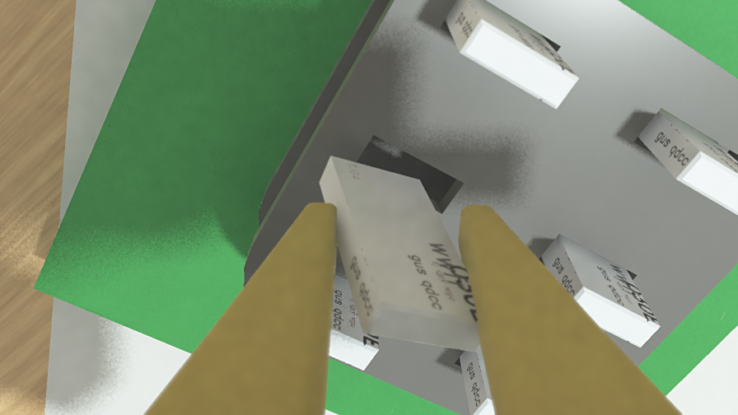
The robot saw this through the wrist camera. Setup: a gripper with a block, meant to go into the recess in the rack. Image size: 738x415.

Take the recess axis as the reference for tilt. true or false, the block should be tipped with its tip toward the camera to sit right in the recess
false
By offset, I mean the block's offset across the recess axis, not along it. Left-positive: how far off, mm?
7 mm
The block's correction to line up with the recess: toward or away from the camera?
Away
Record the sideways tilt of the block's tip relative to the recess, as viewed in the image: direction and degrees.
Left, 11°
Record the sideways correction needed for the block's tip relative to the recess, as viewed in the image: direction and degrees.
Right, 11°
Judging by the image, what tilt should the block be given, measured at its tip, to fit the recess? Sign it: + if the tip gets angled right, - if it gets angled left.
11°
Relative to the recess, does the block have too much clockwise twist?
No.
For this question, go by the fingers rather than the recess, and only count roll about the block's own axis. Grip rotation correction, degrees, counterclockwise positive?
+22°
